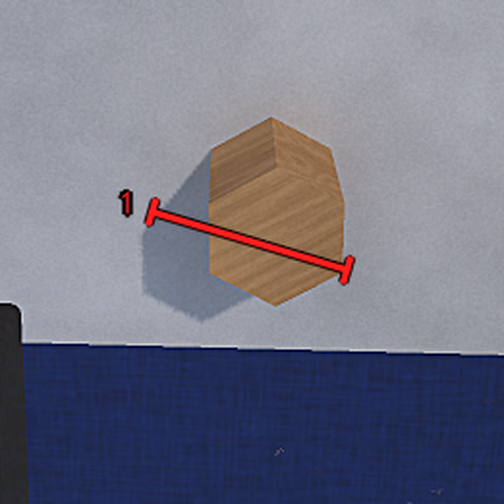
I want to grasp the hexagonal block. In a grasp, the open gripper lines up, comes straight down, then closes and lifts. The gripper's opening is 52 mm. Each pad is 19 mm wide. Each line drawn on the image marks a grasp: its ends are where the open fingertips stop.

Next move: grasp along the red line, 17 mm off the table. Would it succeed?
Yes.
